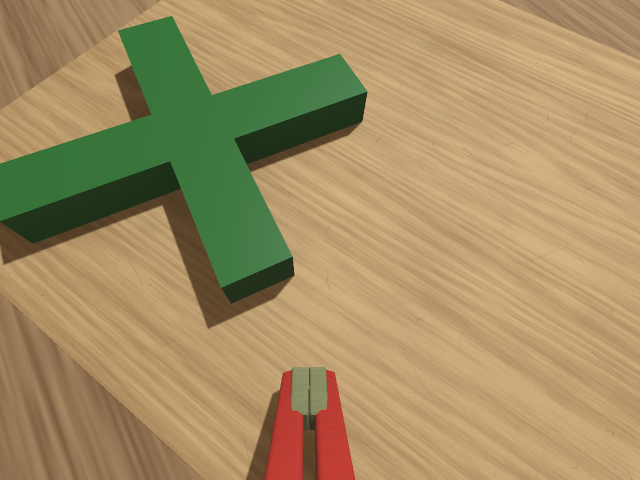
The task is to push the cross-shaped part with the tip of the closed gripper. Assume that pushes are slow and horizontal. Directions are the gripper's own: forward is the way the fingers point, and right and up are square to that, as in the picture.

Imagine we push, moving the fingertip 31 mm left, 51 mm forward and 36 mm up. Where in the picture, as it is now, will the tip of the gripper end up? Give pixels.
(234, 218)

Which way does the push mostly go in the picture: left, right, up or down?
up

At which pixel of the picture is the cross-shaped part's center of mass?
(197, 141)

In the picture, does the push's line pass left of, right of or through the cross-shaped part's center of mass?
Through it

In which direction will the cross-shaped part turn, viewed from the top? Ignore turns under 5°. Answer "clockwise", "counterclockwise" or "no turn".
no turn

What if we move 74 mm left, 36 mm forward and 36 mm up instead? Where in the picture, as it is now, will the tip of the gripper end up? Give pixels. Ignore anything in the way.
(115, 238)

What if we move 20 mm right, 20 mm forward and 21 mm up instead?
(362, 291)
